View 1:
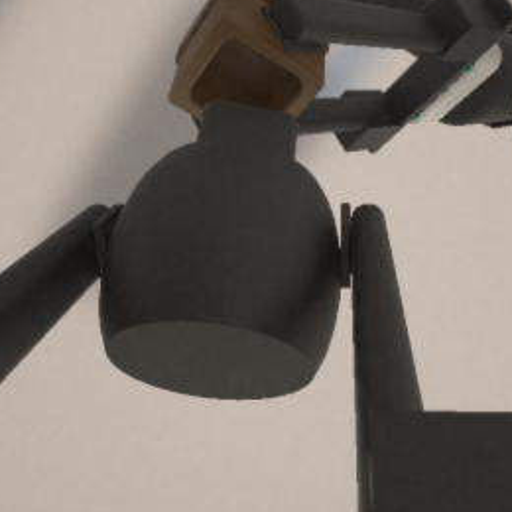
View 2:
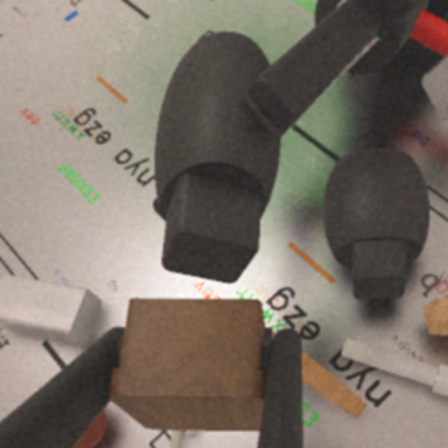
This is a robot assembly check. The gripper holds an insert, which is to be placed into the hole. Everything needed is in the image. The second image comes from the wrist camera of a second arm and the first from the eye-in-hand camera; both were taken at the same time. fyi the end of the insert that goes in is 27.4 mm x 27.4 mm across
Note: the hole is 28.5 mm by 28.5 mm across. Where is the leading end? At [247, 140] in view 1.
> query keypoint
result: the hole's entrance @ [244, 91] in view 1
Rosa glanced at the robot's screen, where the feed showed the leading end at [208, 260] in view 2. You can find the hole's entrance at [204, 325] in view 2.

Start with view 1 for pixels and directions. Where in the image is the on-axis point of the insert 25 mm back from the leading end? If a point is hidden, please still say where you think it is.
[237, 200]
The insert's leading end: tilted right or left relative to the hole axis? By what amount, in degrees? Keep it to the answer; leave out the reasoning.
0 degrees
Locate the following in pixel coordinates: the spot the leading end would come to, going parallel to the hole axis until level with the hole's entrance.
[254, 96]
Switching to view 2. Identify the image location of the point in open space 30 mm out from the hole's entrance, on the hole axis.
[211, 243]
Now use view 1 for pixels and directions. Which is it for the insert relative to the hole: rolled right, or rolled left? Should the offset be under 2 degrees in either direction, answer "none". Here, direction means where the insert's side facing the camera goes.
left
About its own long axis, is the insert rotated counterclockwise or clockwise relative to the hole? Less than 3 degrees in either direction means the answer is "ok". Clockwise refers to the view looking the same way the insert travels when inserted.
counterclockwise
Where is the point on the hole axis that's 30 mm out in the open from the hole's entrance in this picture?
[233, 154]
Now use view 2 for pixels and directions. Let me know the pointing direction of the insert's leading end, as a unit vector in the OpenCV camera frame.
[-0.02, 0.93, -0.36]
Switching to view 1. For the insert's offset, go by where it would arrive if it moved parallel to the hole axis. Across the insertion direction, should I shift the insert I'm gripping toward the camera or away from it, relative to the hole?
I should shift it toward the camera.
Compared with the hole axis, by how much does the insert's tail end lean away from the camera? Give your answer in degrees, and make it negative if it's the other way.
0
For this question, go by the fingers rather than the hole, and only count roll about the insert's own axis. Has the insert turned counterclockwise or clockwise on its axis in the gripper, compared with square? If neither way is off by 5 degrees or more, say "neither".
clockwise
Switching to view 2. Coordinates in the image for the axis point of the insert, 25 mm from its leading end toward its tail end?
[213, 196]
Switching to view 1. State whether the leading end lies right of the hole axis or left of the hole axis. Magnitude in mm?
3.2 mm right
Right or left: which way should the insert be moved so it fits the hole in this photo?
left
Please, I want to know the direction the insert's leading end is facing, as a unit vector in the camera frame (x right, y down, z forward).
[0.03, -0.76, 0.65]
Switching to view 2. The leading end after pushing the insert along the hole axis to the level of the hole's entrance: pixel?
[203, 321]
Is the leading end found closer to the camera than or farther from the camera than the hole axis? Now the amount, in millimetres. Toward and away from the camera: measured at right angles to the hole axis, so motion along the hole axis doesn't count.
3.4 mm closer
